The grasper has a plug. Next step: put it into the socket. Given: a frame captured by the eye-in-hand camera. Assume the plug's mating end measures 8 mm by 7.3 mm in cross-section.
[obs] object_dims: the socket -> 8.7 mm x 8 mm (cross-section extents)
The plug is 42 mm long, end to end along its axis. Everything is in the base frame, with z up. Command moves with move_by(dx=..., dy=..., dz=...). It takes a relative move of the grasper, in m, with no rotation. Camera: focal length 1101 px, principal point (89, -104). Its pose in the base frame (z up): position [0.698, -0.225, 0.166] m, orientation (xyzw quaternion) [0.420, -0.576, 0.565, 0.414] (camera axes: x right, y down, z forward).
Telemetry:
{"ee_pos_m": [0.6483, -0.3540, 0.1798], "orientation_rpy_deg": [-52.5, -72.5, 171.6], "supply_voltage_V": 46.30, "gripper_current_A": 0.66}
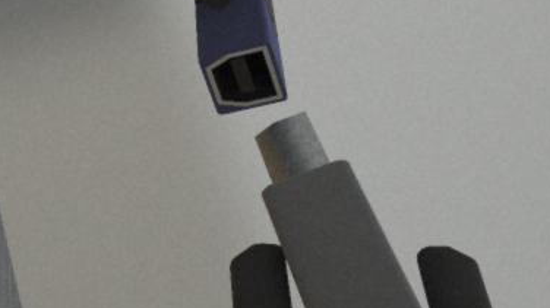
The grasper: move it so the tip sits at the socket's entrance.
move_by(dx=0.0062, dy=-0.0153, dz=-0.0018)

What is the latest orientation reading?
[-52.5, -72.5, 171.6]
